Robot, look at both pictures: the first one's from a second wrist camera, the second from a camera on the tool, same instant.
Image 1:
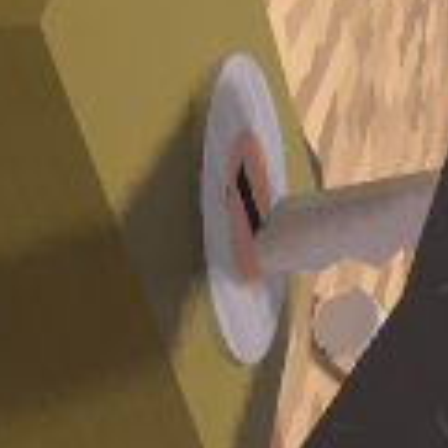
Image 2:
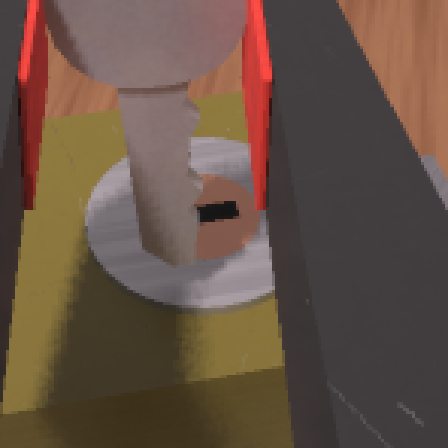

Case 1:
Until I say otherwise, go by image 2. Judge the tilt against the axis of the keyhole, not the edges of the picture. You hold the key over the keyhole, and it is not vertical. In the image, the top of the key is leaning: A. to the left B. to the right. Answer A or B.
A
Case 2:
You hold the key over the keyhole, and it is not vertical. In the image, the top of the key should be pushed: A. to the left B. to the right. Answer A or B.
B
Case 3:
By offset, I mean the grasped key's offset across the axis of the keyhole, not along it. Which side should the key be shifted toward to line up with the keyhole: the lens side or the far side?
the far side
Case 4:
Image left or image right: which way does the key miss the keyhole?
Image left
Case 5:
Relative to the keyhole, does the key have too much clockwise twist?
Yes.
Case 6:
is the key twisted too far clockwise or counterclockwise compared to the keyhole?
clockwise
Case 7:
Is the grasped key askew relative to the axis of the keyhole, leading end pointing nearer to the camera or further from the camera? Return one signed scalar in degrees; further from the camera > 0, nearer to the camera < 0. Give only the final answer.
-1
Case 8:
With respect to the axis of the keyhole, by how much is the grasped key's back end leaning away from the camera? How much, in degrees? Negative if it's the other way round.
+1
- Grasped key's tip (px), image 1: (259, 251)
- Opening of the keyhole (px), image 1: (249, 205)
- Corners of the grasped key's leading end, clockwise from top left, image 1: (258, 231), (266, 255), (261, 272), (253, 248)
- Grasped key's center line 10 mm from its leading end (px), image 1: (369, 231)
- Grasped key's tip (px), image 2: (183, 257)
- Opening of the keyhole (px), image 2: (200, 214)
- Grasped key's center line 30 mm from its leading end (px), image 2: (151, 38)
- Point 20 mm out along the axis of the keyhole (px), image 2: (198, 83)
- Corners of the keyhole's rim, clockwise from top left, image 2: (161, 211), (235, 200), (241, 217), (165, 229)
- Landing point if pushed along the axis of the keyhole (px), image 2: (183, 281)
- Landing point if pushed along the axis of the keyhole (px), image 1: (218, 255)
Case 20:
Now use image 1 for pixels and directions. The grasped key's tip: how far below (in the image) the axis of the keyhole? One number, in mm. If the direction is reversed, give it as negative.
+4.3
